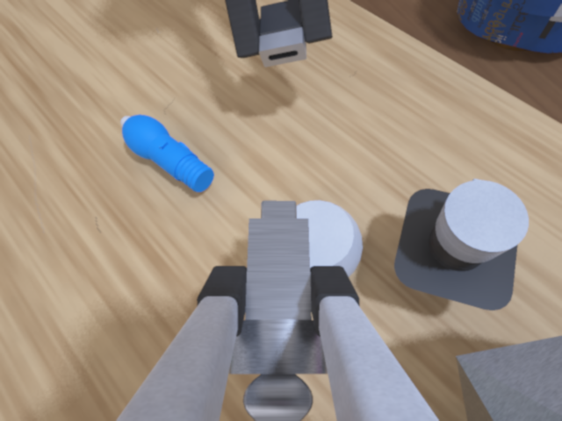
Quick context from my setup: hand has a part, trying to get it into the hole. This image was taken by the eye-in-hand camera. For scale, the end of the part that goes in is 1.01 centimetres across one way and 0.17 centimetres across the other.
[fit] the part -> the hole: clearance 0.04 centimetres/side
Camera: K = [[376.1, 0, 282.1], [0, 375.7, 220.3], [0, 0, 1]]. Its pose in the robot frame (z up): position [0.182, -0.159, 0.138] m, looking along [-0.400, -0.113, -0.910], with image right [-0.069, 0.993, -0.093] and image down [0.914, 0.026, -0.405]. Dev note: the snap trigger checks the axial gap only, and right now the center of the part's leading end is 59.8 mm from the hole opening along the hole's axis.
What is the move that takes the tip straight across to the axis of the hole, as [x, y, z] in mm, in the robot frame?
[-0.1, 0.8, -3.6]
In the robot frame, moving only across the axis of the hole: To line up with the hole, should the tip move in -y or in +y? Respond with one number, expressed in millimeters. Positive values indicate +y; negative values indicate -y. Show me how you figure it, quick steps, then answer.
Move right ≈ 1.1 mm, along [-0.07, 0.99, -0.10]
Move away from the camera ≈ 3.5 mm, along [-0.01, -0.10, -0.99]
y: 1.1 × 0.99 + 3.5 × -0.1 = 0.7 mm
Final answer: 0.7
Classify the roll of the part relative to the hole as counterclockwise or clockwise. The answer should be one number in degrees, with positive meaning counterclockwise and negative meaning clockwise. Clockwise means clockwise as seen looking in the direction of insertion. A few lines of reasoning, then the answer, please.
Across its tip, its midline runs from (262, 201) to (295, 201)
Matched to the hole, that would run from (263, 203) to (294, 200)
So it's rolled about 15° clockwise
Final answer: -15
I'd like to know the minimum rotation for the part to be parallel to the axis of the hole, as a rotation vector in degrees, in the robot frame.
[0, 0, 0]
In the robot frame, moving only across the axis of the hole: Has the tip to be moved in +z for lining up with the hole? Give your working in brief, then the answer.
Move right ≈ 1.1 mm, along [-0.07, 0.99, -0.10]
Move away from the camera ≈ 3.5 mm, along [-0.01, -0.10, -0.99]
z: 1.1 × -0.1 + 3.5 × -0.99 = -3.6 mm
Final answer: No
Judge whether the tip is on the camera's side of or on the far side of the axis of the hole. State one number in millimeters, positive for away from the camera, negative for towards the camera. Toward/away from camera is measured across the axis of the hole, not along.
-3.5
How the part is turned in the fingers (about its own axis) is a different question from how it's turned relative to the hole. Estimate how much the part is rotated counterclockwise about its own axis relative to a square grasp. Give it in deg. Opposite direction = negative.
0
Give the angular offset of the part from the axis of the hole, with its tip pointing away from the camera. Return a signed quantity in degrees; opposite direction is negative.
0
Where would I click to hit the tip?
(278, 201)
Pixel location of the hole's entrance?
(283, 55)
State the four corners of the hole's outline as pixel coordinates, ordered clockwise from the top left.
(267, 55), (297, 49), (298, 55), (269, 60)
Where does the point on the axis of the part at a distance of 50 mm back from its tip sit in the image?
(278, 393)
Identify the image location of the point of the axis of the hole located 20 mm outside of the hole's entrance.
(282, 99)
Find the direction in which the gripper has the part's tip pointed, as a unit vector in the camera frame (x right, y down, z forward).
[0.00, -0.92, 0.39]
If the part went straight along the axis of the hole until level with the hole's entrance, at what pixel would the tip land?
(279, 47)
